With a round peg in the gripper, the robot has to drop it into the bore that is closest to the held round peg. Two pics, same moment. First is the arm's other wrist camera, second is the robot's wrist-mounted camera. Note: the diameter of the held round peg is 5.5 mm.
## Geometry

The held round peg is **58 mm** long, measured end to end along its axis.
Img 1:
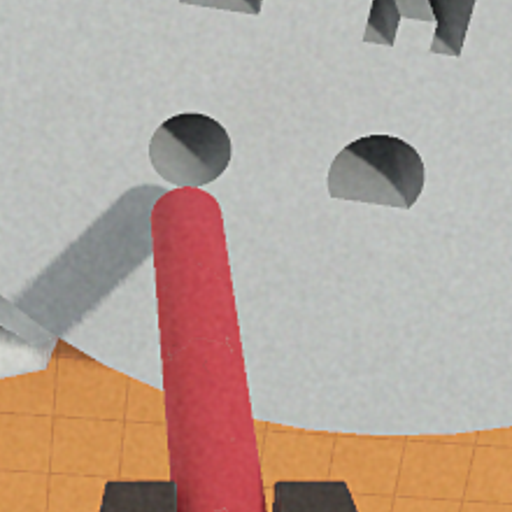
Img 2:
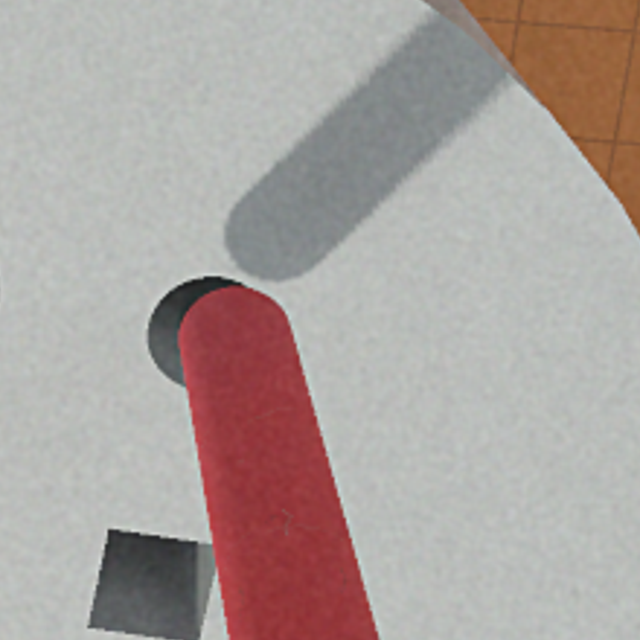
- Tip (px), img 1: (186, 218)
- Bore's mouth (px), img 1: (190, 150)
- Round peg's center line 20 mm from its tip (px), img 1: (202, 359)
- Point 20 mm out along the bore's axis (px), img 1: (197, 278)
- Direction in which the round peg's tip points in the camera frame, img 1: [-0.03, -0.53, 0.85]
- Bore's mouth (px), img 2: (210, 334)
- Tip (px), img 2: (235, 338)
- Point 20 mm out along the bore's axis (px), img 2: (265, 537)
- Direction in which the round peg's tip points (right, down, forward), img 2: [0.03, -0.28, 0.96]
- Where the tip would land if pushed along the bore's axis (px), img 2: (219, 285)
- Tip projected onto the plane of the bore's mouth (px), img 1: (184, 181)

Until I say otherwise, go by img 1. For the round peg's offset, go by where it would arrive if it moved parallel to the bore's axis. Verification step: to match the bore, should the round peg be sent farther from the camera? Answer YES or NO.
NO

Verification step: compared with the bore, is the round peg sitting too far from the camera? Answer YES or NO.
YES

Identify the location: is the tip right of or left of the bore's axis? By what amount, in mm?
0.6 mm left

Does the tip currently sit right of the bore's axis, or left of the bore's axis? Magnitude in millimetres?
0.6 mm left

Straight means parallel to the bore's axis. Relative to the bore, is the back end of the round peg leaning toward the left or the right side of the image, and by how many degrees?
Toward the right side, 2 degrees

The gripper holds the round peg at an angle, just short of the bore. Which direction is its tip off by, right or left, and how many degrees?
Left, 2 degrees

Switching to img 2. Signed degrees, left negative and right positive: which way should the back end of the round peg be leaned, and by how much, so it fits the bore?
+2°

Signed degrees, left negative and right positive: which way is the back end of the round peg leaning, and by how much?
-2°
